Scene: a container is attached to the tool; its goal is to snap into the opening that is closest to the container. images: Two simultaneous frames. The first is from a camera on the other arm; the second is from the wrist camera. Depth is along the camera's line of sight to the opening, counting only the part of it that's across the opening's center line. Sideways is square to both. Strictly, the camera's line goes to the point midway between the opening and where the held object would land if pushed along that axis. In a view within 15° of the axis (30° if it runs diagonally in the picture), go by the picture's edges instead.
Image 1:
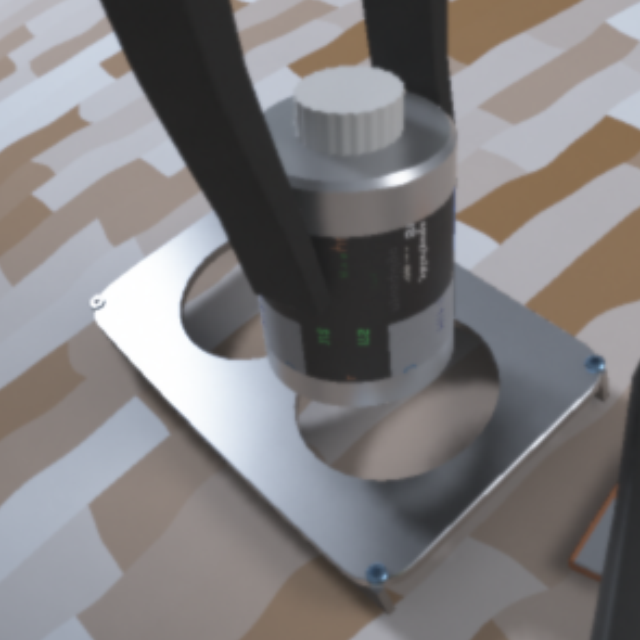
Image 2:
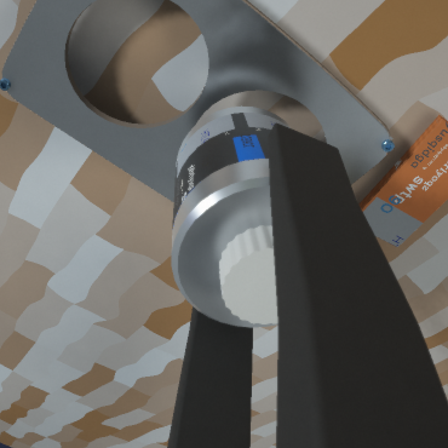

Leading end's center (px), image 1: (360, 345)
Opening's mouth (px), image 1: (395, 389)
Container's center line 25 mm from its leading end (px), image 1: (355, 281)
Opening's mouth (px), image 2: (258, 153)
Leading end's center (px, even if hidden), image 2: (240, 166)
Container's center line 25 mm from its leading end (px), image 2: (247, 191)
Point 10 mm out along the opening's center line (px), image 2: (258, 164)
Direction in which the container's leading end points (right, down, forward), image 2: [-0.14, -0.52, 0.84]
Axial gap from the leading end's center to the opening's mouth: 18.2 mm
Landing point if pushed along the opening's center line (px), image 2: (242, 146)
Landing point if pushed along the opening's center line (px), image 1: (372, 381)
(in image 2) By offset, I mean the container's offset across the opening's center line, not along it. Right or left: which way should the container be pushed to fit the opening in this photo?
It should be pushed to the right.
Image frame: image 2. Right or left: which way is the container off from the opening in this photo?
It's off to the left.
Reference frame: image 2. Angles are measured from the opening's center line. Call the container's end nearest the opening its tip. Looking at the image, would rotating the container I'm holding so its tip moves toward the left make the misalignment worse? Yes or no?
Yes
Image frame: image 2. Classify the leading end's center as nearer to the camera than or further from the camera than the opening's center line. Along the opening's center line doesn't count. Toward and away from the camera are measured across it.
Nearer
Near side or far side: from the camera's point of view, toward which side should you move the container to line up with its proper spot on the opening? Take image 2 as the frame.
Far side
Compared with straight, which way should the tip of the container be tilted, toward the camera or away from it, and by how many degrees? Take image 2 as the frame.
Toward the camera, 10°
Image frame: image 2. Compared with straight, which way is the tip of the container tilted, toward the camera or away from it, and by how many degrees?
Away from the camera, 10°
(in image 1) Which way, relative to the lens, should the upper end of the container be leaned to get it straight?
Toward the lens
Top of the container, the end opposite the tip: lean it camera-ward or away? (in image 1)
Camera-ward
